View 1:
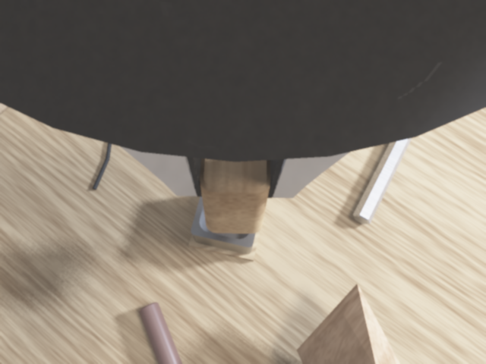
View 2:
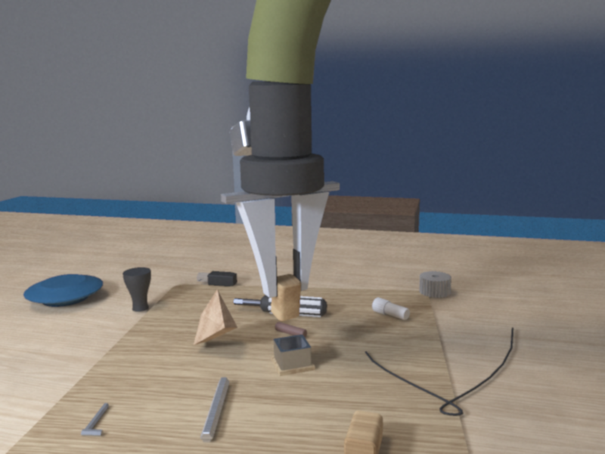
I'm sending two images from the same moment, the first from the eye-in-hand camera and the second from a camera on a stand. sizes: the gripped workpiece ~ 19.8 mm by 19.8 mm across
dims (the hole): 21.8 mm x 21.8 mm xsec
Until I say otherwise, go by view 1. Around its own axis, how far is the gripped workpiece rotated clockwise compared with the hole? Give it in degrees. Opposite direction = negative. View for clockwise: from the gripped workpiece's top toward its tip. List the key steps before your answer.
Across its tip, its midline runs from [210, 208] to [258, 209]
Matched to the hole, that would run from [210, 203] to [258, 213]
So it's rolled about 12° anticlockwise
Final answer: -12
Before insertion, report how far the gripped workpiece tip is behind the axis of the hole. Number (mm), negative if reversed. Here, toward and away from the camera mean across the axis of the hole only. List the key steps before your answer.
View 1: tip at [234, 208], hole at [228, 211]
View 2: tip at [285, 314], hole at [291, 343]
Let g be the gap along the axis, d the offset away from view 1's camera, and s the offset to the right in view 1
s ≈ 2.3 mm
In view 1 it looks 0.7 mm out along the axis: 0.28 g + 0.96 d - 0.02 s = 0.7
In view 2 it looks 23.9 mm out along the axis: 0.89 g - 0.39 d - 0.21 s = 23.9
Solving: g = 24.6 mm, d = -6.4 mm
Final answer: -6.4
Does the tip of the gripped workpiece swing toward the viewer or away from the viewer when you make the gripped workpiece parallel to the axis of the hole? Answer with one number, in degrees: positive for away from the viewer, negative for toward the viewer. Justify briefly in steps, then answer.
Tip at [234, 208]
30 mm back along its center line: [235, 164]
If it were straight, that would be at [235, 178]
The difference has a component of 14.6 px away from the viewer
At about 3.23 px/mm, that's 14.6 / 3.23 = 4.5 mm
Its top leans asin(4.5 / 30) = 9° that way, so its tip points toward the viewer
Final answer: 9
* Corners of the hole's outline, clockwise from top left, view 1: [209, 182], [258, 192], [247, 241], [196, 229]
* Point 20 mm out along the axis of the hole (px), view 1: [227, 195]
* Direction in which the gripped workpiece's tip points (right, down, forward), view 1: [-0.03, 0.49, 0.87]
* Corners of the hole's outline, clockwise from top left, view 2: [276, 339], [300, 335], [308, 346], [282, 350]
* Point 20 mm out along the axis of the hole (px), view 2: [291, 321]
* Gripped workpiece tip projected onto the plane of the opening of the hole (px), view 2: [285, 340]
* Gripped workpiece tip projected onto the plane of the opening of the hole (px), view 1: [234, 225]
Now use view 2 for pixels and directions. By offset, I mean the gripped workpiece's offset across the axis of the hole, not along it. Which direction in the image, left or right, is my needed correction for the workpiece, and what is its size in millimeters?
Right, 5.1 mm
